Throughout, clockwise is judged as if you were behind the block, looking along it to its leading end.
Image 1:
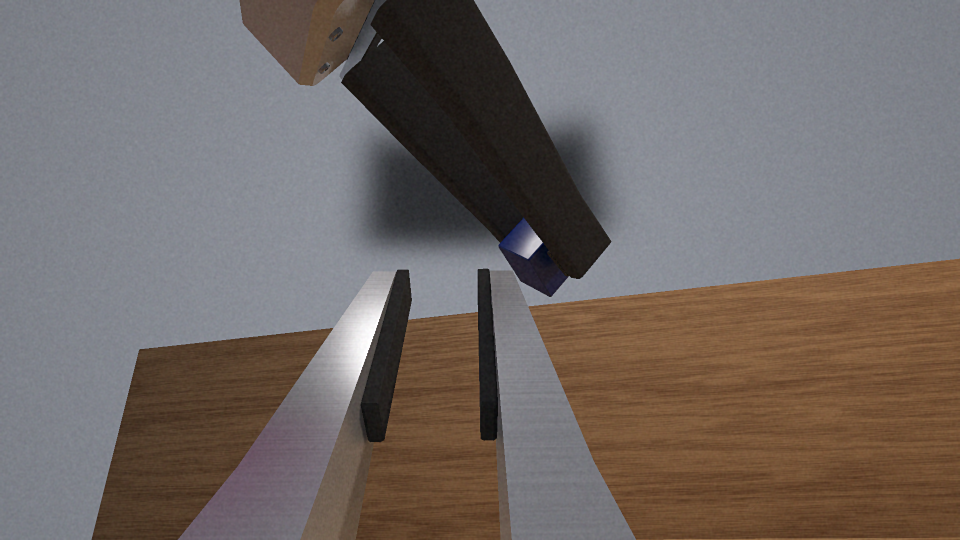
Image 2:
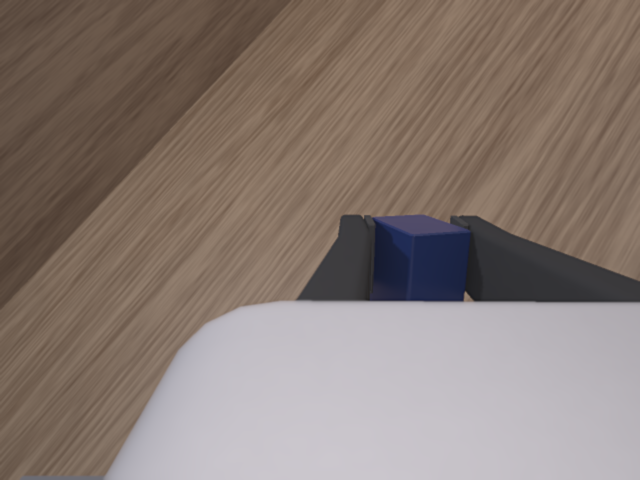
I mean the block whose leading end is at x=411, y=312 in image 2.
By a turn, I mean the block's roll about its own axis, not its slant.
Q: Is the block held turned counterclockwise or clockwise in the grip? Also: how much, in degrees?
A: Counterclockwise, 20.3°

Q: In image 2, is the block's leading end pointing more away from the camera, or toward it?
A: Away
